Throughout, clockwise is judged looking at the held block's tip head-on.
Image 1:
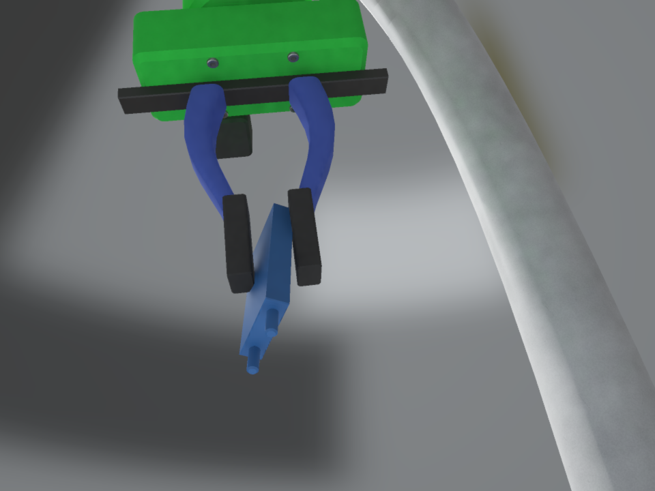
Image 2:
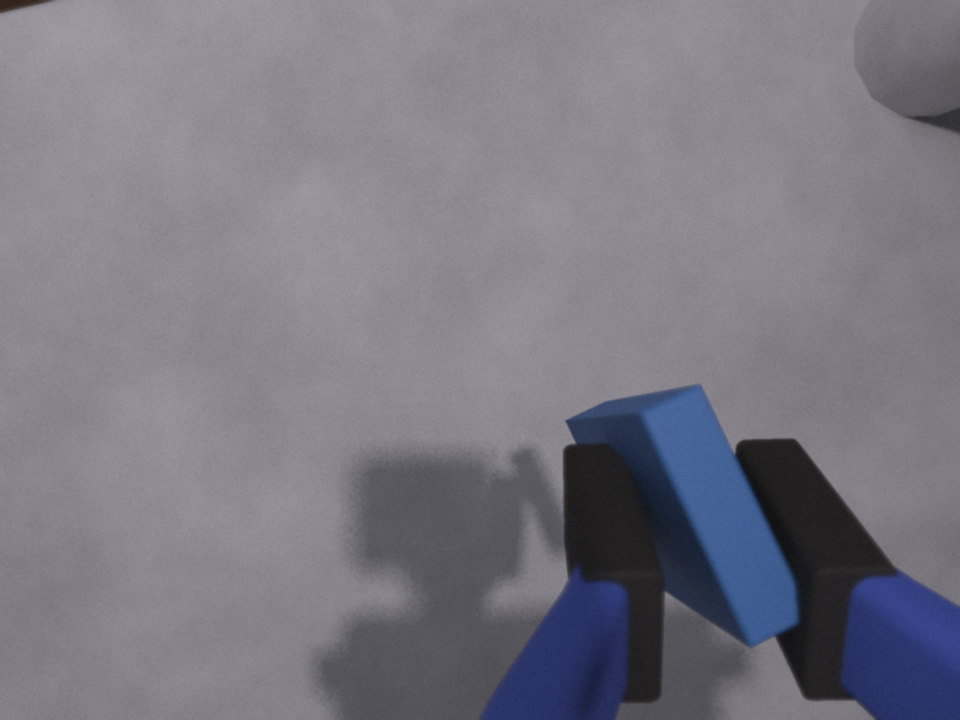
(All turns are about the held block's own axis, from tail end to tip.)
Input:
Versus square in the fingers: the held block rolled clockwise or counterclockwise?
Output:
Clockwise

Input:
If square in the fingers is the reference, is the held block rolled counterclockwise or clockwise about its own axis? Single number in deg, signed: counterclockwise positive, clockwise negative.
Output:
-23
